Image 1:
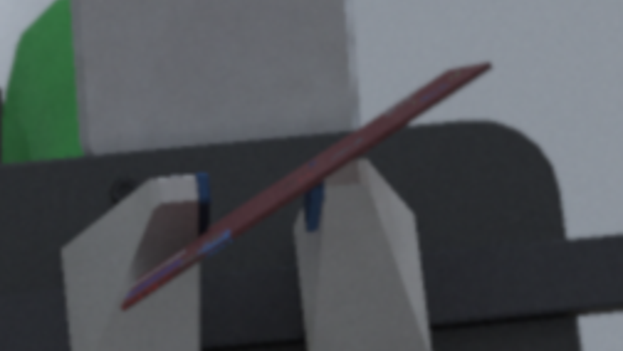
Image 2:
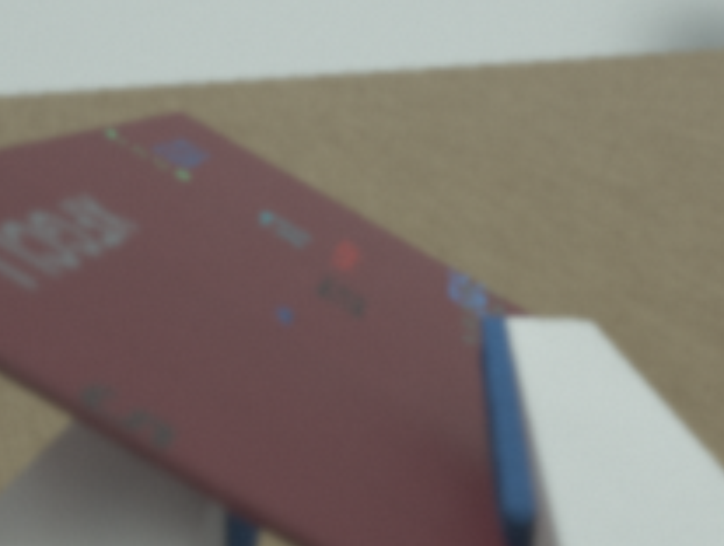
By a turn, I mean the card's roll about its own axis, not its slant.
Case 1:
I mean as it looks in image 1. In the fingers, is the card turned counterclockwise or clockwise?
counterclockwise
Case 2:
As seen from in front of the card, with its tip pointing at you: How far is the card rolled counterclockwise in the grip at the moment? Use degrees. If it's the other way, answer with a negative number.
28
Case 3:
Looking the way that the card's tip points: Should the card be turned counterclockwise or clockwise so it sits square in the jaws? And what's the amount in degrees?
counterclockwise, 28°
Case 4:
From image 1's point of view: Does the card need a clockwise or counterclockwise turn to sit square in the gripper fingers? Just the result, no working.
clockwise
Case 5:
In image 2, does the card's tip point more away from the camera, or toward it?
away
